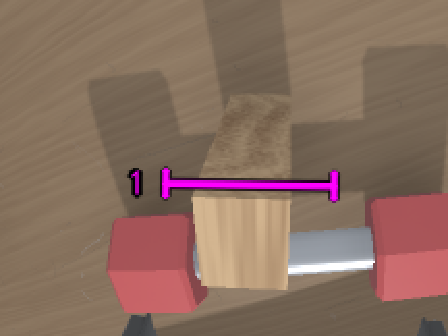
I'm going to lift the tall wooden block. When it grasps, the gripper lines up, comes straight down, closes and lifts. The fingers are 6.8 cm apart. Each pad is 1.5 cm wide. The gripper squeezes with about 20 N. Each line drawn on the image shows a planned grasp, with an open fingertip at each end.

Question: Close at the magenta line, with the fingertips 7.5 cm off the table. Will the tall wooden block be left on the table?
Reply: No.
